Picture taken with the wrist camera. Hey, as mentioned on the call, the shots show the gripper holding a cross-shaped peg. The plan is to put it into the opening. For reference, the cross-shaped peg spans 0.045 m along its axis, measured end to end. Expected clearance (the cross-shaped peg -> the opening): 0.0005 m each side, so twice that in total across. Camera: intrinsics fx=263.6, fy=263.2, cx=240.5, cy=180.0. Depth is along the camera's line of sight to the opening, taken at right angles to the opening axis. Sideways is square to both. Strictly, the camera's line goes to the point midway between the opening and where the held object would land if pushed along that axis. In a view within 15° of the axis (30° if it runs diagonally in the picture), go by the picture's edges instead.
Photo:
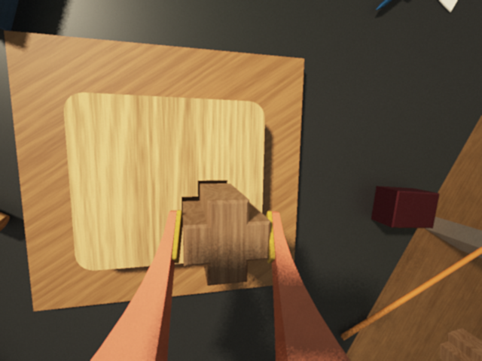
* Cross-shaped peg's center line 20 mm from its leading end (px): (220,225)
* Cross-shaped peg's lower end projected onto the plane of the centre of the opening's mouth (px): (213,210)
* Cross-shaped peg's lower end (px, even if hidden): (215,214)
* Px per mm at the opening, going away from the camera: 1.6
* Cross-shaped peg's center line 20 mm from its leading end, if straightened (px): (220,225)
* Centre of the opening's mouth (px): (213,210)
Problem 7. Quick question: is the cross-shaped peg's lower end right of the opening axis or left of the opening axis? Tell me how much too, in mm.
0 mm
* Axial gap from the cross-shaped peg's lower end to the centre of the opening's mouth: 9 mm
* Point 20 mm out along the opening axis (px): (217,220)
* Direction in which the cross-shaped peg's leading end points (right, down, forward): [-0.22, -0.15, 0.96]
